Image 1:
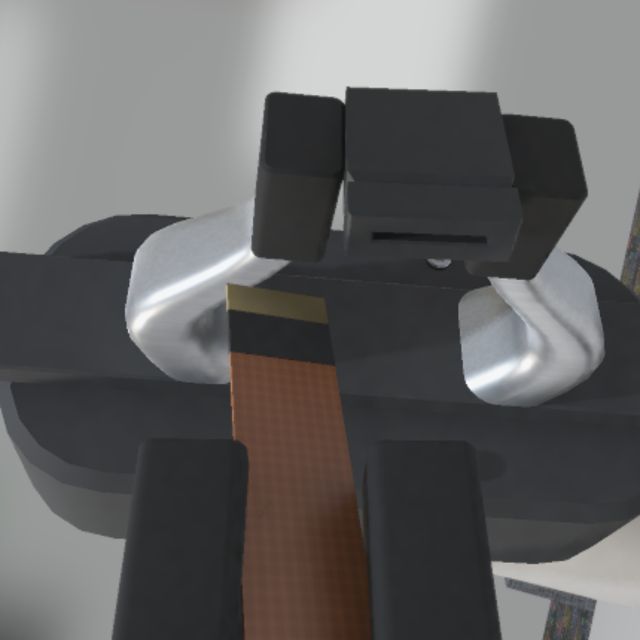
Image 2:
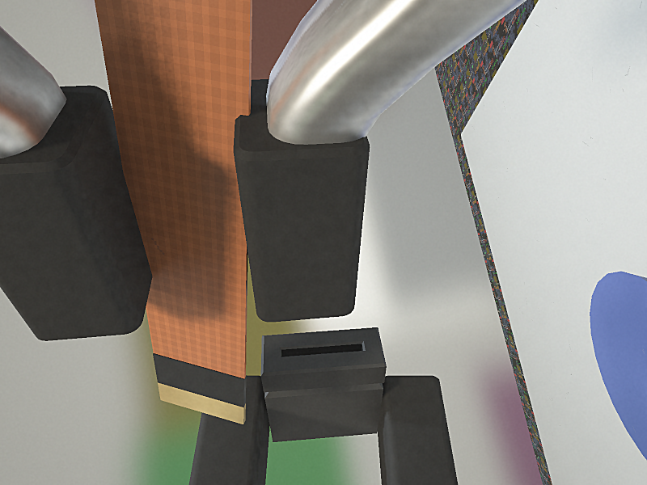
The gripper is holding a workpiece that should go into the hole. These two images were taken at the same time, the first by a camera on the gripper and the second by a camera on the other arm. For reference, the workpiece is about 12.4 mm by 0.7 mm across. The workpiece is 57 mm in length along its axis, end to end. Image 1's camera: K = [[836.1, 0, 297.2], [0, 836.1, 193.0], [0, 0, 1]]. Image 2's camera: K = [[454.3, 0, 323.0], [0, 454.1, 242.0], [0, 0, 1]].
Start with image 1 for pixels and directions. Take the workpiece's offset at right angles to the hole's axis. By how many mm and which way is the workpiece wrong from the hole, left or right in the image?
18 mm left

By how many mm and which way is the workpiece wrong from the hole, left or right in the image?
18 mm left

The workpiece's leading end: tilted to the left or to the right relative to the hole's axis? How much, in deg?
8° left

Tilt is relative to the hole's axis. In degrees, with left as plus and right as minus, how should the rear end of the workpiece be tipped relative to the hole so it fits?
+8°

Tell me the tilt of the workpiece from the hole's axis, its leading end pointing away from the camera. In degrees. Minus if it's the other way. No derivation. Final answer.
3

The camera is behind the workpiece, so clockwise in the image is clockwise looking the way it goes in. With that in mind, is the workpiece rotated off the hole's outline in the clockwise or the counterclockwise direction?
It's rotated off in the clockwise direction.

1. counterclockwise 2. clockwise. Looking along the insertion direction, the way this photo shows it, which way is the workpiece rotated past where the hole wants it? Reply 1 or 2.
2

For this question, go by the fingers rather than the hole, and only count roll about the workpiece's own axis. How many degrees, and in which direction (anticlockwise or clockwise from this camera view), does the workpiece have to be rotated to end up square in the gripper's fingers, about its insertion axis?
20°, anticlockwise

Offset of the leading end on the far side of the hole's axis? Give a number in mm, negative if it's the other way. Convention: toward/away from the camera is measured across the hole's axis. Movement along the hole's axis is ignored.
8
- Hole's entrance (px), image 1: (431, 239)
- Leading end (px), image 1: (275, 292)
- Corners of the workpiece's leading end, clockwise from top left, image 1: (227, 282), (324, 298), (322, 302), (225, 286)
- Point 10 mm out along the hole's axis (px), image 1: (438, 311)
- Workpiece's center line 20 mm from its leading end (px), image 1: (291, 439)
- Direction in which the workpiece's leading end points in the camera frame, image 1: [-0.10, -0.67, 0.74]
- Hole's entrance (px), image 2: (322, 349)
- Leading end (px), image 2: (202, 410)
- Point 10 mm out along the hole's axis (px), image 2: (321, 307)
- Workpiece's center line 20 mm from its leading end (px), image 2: (194, 308)
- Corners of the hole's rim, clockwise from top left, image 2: (281, 348), (362, 342), (363, 349), (281, 355)
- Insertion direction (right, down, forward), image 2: [0.01, 0.75, 0.66]
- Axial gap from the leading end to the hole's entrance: 1 mm
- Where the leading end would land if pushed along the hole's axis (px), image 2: (204, 414)
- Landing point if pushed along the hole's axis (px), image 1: (276, 285)

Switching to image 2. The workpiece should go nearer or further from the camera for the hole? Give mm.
Further, 7 mm.

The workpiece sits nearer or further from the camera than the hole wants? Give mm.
Nearer, 7 mm.
